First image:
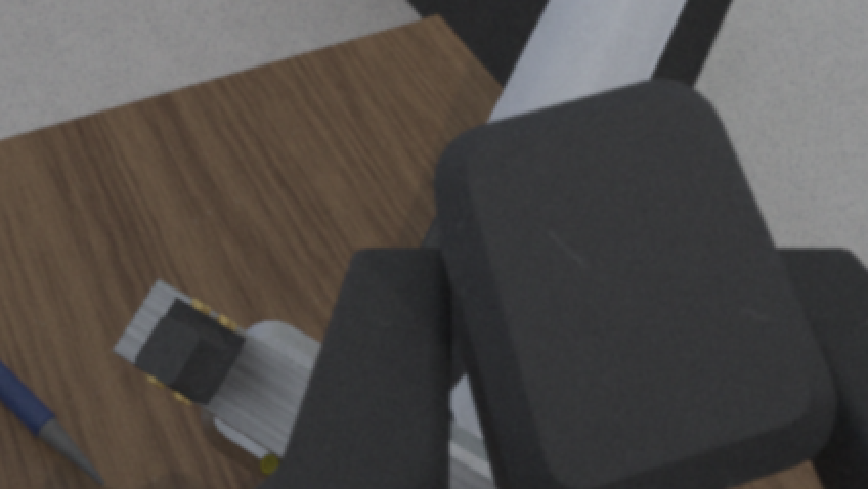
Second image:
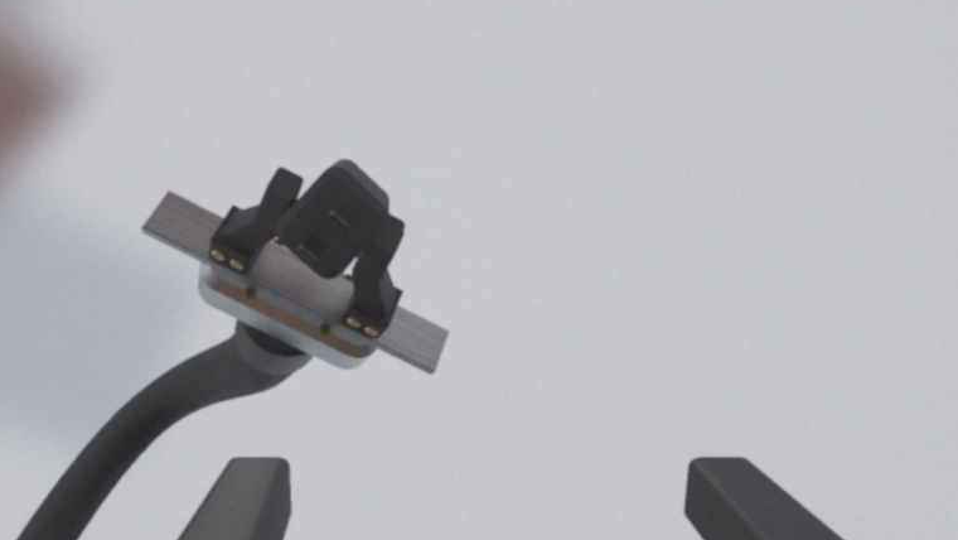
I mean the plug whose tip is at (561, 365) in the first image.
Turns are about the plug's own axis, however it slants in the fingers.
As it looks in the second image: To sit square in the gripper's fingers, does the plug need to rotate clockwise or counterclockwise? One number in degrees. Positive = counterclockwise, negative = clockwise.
+16

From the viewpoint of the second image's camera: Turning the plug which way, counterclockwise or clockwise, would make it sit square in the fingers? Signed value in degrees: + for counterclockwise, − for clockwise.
+16

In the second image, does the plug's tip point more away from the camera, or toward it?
toward

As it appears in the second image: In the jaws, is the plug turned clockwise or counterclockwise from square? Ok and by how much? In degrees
clockwise, 16°

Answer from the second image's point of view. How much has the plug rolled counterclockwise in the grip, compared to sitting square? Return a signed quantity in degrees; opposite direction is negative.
-16
